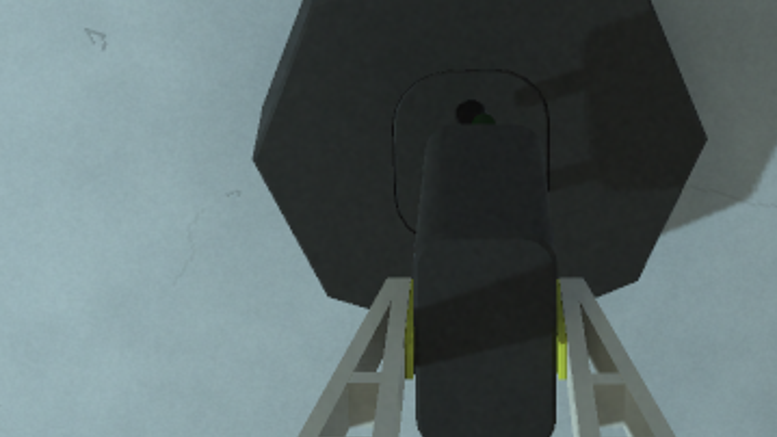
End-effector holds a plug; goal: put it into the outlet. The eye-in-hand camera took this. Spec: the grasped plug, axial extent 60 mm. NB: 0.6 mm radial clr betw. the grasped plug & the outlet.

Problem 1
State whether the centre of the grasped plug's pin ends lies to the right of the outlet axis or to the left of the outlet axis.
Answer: Right
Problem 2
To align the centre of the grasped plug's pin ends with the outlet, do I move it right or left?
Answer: Left
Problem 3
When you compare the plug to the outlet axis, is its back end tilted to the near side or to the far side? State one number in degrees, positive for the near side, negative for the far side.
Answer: 5.3
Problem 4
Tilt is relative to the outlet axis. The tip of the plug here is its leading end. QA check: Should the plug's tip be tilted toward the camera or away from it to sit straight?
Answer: The tip should be tilted 5.3° toward the camera.
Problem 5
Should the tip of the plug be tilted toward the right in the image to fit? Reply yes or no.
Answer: no
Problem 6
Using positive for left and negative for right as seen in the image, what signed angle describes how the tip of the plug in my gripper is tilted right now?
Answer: -4.0°
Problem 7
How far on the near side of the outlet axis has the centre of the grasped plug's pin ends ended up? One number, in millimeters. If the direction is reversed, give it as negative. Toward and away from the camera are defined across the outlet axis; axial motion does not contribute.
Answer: 1.0
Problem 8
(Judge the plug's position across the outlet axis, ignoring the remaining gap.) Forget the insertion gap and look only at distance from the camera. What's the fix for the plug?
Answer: Move it away from the camera.
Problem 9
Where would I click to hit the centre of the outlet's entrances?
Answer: (471,159)
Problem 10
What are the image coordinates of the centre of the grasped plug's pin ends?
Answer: (484,171)
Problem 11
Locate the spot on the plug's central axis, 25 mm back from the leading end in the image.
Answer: (484,232)
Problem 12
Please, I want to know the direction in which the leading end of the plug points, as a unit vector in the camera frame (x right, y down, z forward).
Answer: [0.02, -0.23, 0.97]
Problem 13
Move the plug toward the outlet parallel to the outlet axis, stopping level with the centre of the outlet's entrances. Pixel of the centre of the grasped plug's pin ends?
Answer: (480,152)
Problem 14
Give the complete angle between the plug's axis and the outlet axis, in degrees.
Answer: 6.7°
